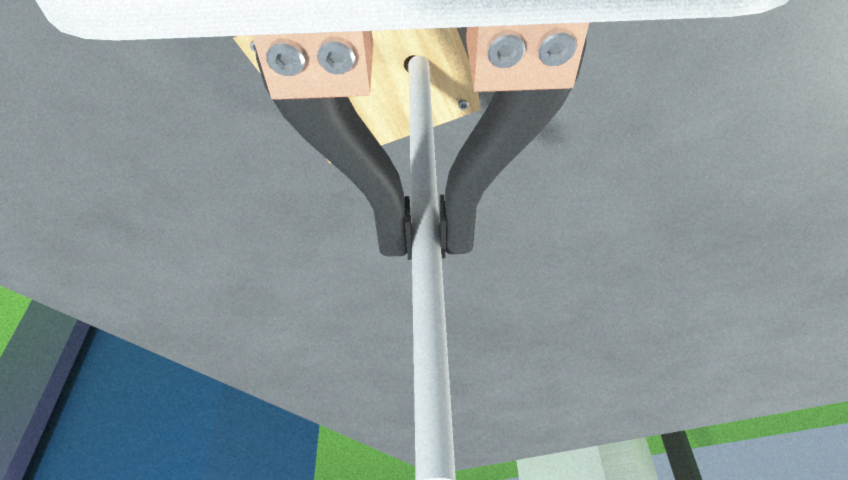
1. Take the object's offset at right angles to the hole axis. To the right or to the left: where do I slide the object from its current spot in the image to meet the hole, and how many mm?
To the left, 2 mm
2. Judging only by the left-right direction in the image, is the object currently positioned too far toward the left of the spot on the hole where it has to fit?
No
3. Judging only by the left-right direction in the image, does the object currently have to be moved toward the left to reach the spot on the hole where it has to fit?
Yes
